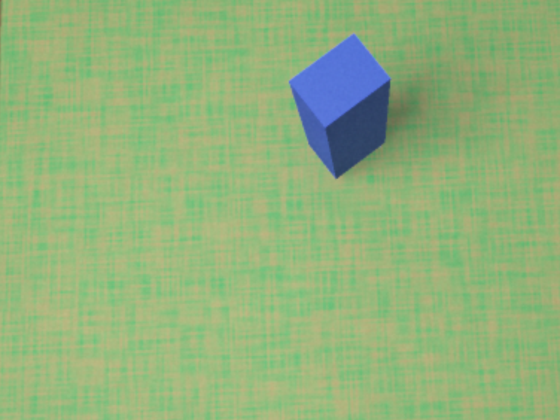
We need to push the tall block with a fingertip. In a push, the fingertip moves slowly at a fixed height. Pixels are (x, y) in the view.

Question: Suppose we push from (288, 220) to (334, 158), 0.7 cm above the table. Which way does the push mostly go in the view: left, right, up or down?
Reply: up

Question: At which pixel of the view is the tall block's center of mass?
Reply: (343, 116)

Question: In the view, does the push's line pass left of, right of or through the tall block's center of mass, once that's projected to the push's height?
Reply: Through it

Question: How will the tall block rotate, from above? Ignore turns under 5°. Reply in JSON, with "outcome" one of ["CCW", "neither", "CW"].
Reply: {"outcome": "neither"}
